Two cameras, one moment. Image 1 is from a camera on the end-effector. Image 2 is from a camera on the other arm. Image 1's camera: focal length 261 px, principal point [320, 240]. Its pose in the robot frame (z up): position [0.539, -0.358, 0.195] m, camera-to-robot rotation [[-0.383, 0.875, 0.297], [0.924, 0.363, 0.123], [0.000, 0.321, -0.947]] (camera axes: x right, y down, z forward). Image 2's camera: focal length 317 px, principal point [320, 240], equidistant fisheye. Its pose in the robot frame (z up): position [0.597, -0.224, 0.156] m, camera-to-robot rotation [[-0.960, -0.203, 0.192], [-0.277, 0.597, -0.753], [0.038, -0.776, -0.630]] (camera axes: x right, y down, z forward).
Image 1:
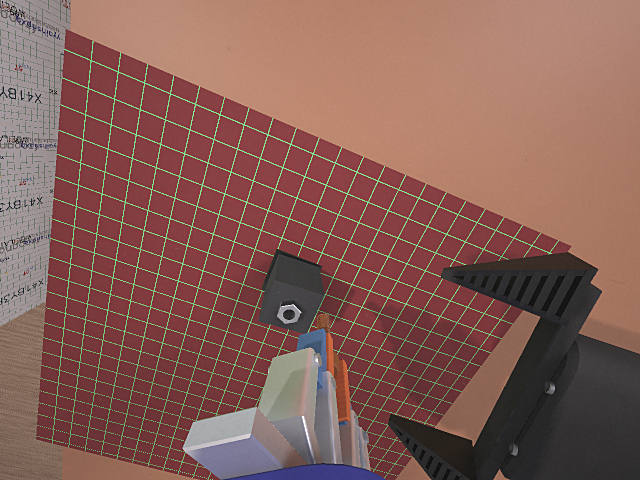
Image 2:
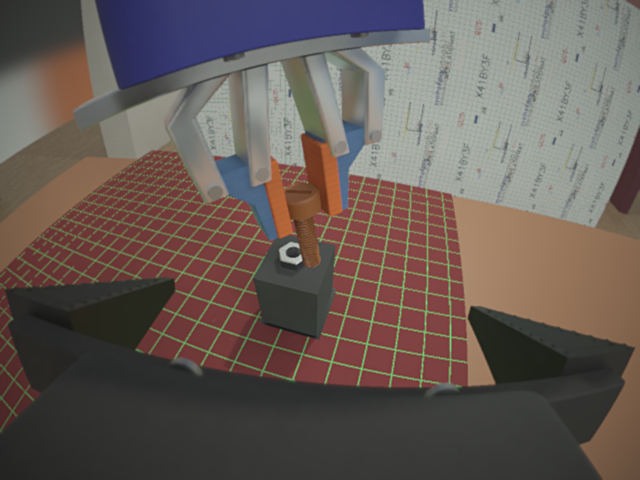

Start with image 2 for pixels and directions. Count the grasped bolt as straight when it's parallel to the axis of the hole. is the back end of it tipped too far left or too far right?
left
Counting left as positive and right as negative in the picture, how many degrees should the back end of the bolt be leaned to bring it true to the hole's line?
-8°
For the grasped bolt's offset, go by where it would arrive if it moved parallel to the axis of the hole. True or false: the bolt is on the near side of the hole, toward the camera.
True
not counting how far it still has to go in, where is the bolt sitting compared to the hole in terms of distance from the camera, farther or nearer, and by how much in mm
nearer, 20.9 mm
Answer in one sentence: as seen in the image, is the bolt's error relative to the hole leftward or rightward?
Its error is rightward.
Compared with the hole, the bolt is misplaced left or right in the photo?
Right
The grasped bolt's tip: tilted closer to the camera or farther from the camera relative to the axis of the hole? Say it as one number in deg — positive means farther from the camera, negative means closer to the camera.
-5
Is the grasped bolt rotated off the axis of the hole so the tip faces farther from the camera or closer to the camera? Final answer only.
closer
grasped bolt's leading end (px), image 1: [323, 318]
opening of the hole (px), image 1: [289, 314]
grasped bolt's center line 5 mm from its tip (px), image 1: [323, 324]
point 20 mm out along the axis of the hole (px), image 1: [288, 335]
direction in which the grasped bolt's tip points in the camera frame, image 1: [0.01, -0.47, 0.88]
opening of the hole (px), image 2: [293, 252]
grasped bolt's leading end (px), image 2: [311, 261]
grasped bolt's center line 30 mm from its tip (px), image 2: [300, 203]
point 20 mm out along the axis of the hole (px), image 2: [291, 222]
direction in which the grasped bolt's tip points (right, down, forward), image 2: [0.12, 0.77, 0.63]
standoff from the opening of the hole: 15.5 mm
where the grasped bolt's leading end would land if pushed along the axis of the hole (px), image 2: [311, 283]
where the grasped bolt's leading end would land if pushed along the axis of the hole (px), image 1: [321, 303]
